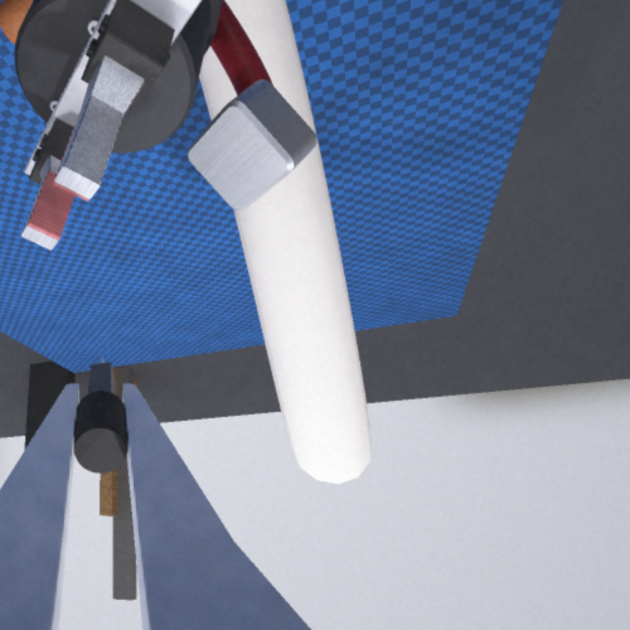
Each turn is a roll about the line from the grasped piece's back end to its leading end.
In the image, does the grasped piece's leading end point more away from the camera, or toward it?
Away

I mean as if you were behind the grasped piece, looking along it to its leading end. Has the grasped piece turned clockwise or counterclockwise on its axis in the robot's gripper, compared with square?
Counterclockwise

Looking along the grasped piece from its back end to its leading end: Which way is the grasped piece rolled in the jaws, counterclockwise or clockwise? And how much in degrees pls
9° counterclockwise
